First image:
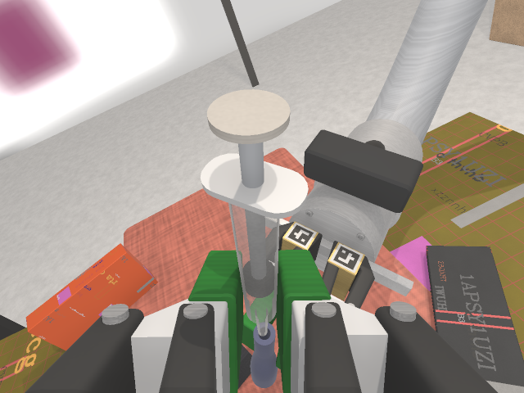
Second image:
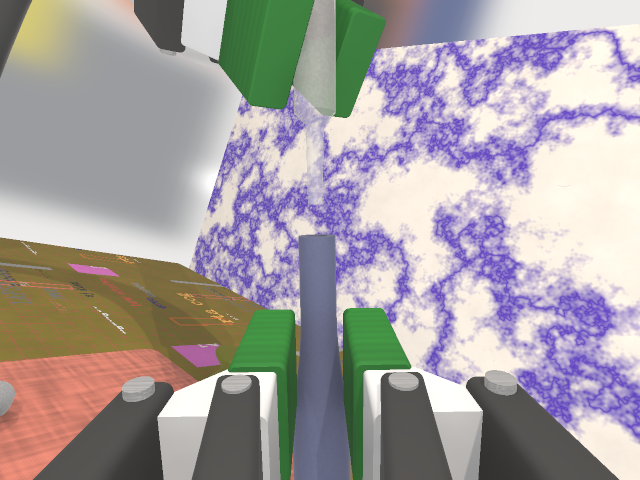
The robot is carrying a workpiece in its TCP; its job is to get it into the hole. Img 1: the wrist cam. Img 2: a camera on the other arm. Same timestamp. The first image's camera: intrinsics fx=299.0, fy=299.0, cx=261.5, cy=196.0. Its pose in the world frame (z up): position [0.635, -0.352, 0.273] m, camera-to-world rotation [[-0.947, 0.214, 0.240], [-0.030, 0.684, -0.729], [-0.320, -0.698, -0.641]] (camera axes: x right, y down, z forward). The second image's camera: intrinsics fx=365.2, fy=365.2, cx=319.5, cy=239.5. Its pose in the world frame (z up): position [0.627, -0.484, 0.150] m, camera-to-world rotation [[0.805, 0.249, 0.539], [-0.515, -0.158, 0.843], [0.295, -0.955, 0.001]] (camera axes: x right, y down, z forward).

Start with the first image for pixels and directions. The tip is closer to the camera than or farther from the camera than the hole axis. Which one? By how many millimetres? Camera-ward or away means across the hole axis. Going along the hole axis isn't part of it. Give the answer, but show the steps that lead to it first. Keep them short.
The first image: tip at (262, 331), hole at (264, 333)
The second image: tip at (315, 204), hole at (316, 235)
Let g be the gap along the axis, d the offset away from the first image's camera, and s the offset to the right in the first image
s ≈ -0.7 mm
In the first image it looks 0.8 mm out along the axis: 0.3 g + 0.95 d + 0.01 s = 0.8
In the second image it looks 8.1 mm out along the axis: 1.0 g - 0.08 d - 0.05 s = 8.1
Solving: g = 7.9 mm, d = -1.7 mm
So: 1.7 mm closer
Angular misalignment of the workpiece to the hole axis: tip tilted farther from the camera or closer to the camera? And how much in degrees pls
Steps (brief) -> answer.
If it were straight, the workpiece would be seen about 18° from end-on
It's seen about 18° from end-on
Its tail end leans 18 - 18 = 0°
So: 0 deg
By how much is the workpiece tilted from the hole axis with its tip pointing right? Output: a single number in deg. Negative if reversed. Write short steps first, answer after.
Tip at (262, 331)
50 mm back along its center line: (258, 270)
If it were straight, that would be at (262, 270)
The difference has a component of 3.8 px left
At about 3.62 px/mm, that's 3.8 / 3.62 = 1.0 mm
Its tail end leans asin(1.0 / 50) = 1° that way, so its tip points right
So: 1
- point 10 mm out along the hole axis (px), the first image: (264, 325)
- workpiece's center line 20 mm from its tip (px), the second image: (314, 125)
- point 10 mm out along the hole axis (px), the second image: (316, 196)
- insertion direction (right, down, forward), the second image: [0.02, 0.99, 0.10]
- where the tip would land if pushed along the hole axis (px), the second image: (315, 235)
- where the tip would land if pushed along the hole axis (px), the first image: (262, 337)
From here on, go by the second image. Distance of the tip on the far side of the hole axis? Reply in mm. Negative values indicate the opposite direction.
1.8
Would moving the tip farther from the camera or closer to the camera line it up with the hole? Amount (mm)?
1.8 mm closer
